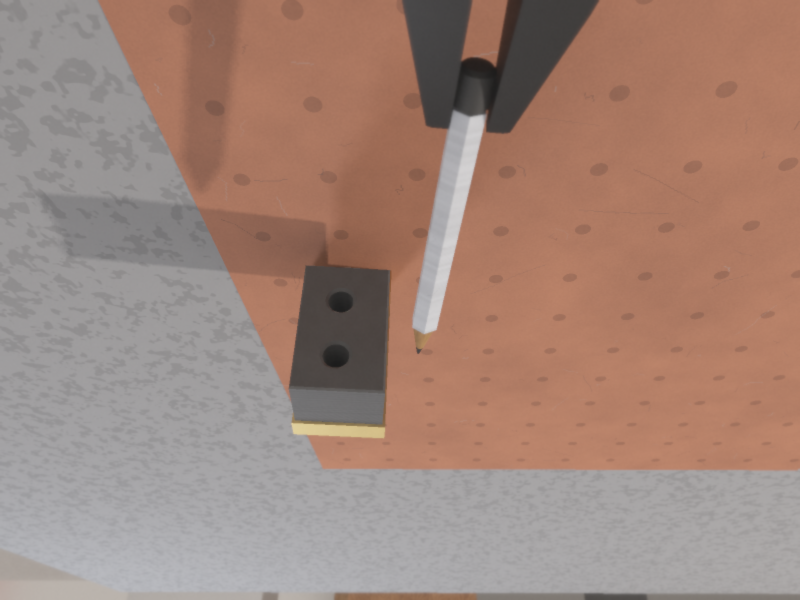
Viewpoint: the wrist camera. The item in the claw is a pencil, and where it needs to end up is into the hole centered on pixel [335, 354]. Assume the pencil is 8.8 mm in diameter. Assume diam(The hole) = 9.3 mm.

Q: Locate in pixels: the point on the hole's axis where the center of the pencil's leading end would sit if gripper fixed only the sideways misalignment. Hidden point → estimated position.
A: [335, 343]

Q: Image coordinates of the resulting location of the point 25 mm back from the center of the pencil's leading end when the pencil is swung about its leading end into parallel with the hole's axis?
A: [425, 312]

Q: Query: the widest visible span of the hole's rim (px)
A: 27

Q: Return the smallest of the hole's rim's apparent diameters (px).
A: 23

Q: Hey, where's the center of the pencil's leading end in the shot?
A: [418, 352]

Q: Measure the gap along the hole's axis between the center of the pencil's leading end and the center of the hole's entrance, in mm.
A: 7.2

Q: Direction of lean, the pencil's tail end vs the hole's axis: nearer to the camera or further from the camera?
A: further

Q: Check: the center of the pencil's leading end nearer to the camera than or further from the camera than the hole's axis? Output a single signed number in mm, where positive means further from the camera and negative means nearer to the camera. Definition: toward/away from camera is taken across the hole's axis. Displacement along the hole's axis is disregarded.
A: -1.8

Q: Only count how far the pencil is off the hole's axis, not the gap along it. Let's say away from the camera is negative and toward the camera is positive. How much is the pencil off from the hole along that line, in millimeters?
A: +1.8 mm

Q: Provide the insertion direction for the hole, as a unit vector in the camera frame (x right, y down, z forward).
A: [-0.06, 0.56, 0.82]

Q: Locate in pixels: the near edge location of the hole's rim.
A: [334, 366]

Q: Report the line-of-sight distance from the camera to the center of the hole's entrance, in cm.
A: 21.9 cm

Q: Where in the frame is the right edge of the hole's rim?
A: [349, 355]

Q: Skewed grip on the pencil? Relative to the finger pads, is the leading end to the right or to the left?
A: left

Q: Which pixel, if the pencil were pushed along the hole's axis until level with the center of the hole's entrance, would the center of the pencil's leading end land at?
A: [416, 363]

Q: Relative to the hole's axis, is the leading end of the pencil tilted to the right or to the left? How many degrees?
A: 3° left

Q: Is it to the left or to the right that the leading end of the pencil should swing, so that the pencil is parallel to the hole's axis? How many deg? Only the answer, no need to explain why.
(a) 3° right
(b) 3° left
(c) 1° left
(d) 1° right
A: a

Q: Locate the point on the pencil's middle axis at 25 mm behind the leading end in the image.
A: [428, 303]

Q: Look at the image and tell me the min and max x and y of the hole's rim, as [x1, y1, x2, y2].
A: [322, 342, 349, 366]

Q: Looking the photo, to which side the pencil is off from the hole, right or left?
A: Right
